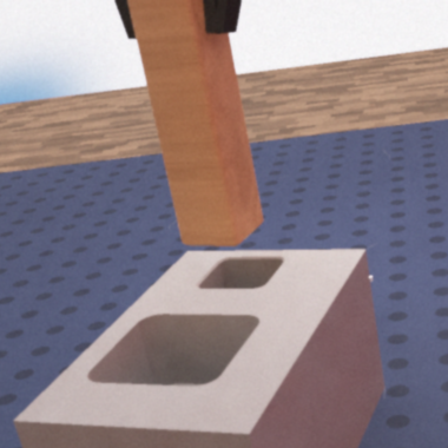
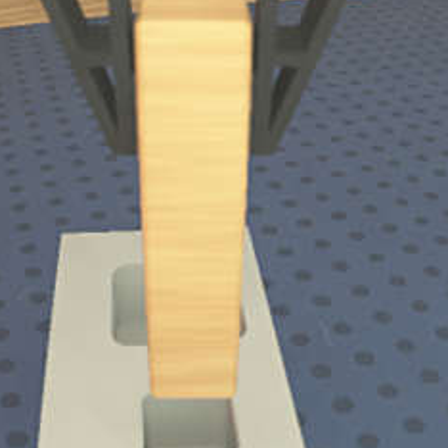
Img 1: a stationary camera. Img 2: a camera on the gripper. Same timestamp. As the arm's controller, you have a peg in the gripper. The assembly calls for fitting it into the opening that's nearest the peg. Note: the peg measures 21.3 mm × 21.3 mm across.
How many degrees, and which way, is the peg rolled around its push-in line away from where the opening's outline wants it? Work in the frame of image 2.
5° clockwise.

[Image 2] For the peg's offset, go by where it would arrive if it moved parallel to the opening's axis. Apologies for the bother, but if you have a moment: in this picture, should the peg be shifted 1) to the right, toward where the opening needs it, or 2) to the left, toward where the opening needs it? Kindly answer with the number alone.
2

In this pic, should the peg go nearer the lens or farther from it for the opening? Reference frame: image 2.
Nearer

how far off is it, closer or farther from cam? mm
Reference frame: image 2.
farther, 3.9 mm
